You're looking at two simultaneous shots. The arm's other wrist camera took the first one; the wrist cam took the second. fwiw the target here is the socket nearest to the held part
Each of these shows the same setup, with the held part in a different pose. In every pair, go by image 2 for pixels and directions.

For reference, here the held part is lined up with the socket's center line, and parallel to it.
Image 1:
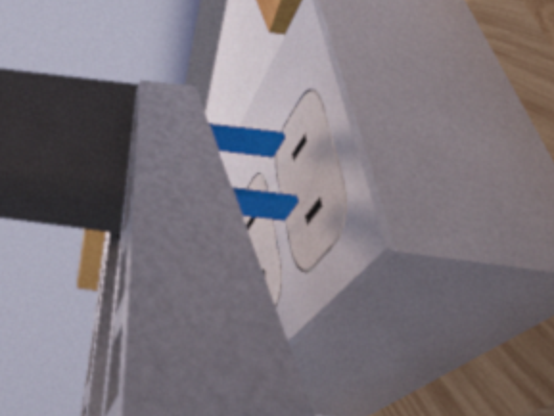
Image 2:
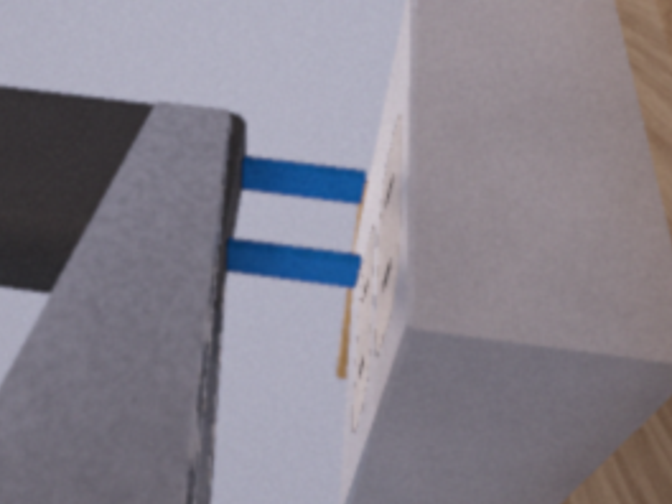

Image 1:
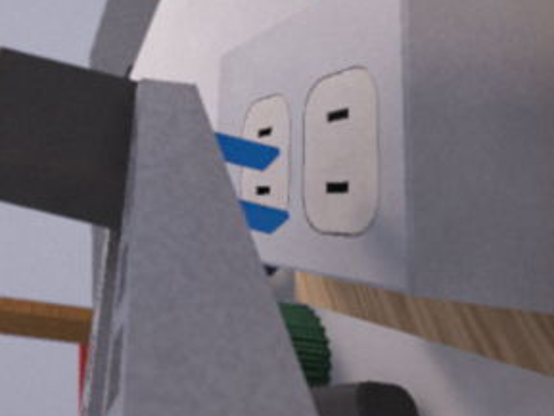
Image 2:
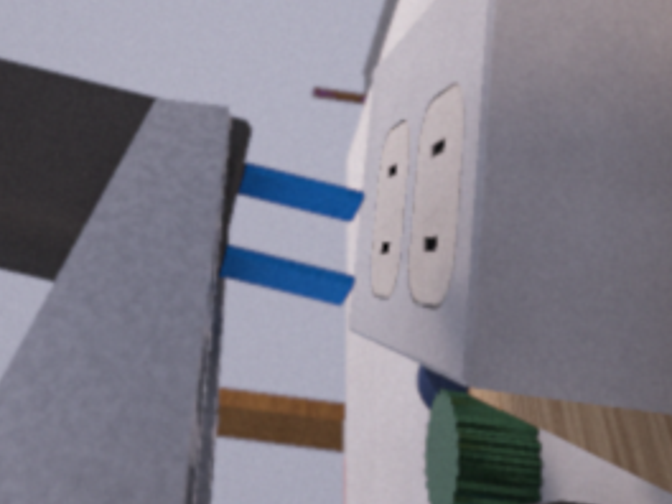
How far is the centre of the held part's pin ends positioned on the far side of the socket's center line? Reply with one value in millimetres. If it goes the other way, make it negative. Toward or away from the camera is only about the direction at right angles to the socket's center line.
2
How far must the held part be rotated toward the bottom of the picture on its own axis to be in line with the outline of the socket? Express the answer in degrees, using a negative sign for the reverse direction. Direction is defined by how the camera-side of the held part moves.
27.3
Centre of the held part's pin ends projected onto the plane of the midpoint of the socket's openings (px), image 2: (423, 257)
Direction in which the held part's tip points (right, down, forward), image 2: [0.97, 0.25, 0.02]
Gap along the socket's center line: 9 mm

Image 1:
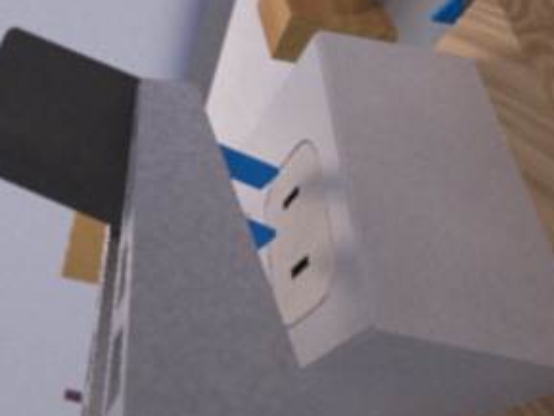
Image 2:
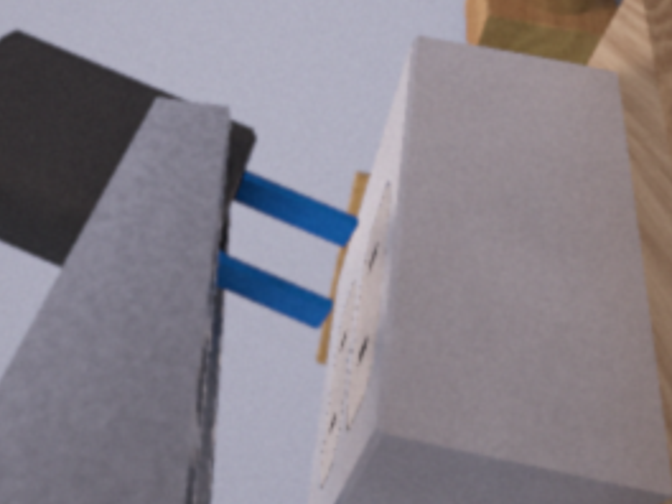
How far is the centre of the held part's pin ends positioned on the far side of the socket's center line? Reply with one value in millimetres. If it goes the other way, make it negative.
2
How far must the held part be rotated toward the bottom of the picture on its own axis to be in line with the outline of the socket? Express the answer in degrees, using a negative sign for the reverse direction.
1.2
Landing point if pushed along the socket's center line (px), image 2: (370, 279)
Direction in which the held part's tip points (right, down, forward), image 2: [0.92, 0.38, -0.06]
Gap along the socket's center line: 4 mm

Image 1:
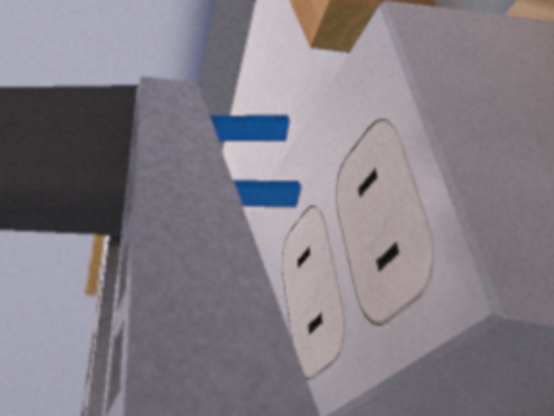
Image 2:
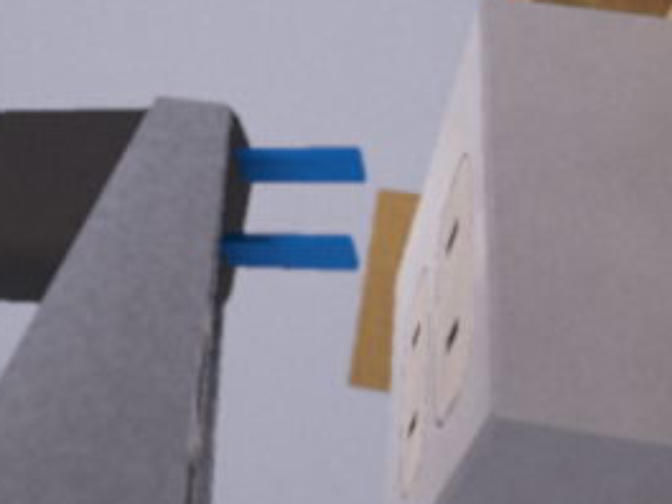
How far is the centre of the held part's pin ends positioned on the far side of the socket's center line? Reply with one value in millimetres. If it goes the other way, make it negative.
4
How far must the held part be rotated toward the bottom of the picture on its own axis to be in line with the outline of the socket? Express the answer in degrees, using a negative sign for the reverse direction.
-2.5
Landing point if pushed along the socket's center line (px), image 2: (452, 221)
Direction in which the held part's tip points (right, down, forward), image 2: [0.97, -0.03, -0.26]
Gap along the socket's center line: 11 mm
